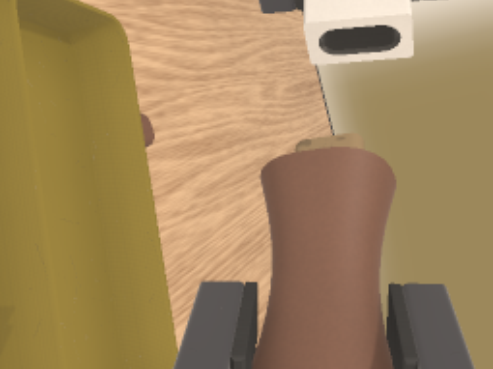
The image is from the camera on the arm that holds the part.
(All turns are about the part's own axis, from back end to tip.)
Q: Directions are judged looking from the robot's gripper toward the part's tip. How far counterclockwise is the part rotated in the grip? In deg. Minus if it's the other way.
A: +18

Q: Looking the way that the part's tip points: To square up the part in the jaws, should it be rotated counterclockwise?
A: No

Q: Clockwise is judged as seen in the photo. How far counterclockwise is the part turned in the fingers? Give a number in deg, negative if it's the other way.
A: +18

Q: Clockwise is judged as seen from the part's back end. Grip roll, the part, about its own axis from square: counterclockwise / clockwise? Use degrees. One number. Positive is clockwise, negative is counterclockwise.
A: -18

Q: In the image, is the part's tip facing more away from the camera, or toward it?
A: Away
